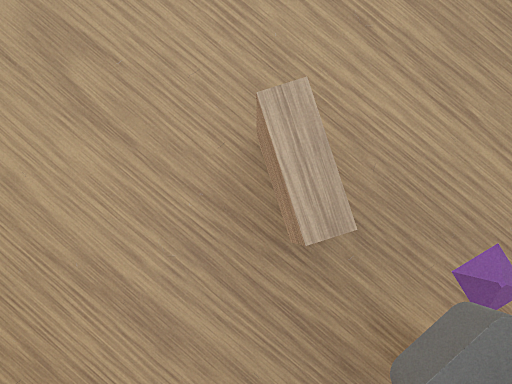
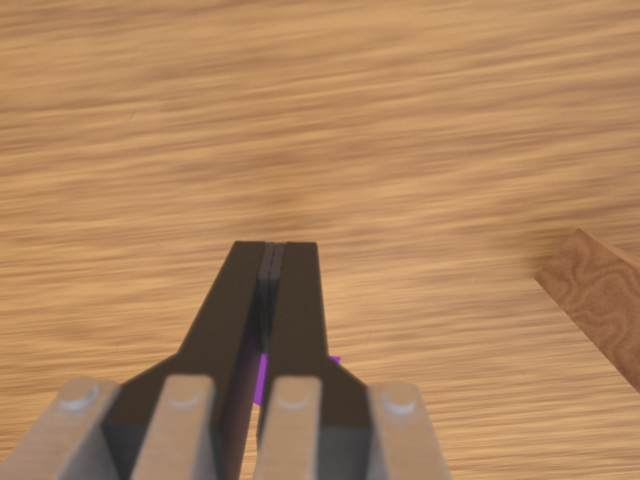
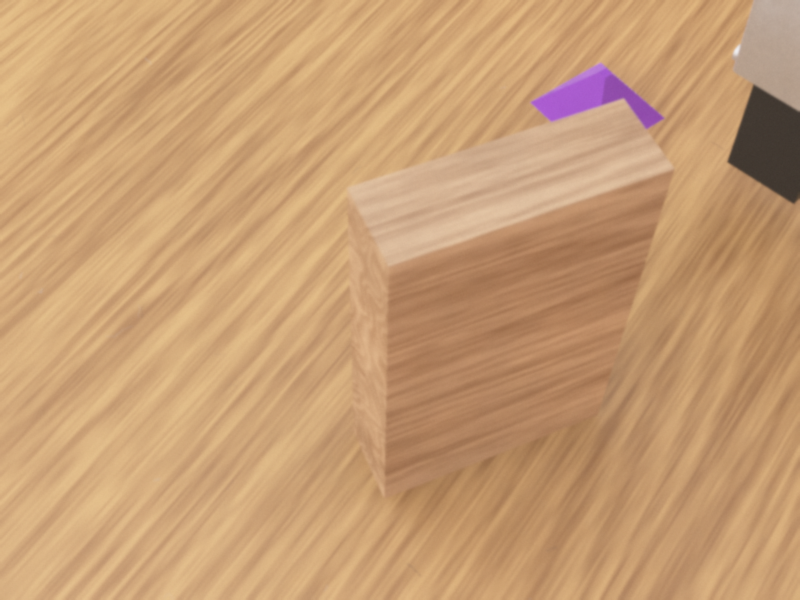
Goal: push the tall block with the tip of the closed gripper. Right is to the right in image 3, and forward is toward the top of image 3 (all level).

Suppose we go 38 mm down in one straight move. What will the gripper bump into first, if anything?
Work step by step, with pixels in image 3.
Path of the gripper's tip: [779, 162] to [748, 238]
Height above the table: 21 mm to -17 mm
After 22 mm, a finger hits the table at [727, 191].
Answer: The table
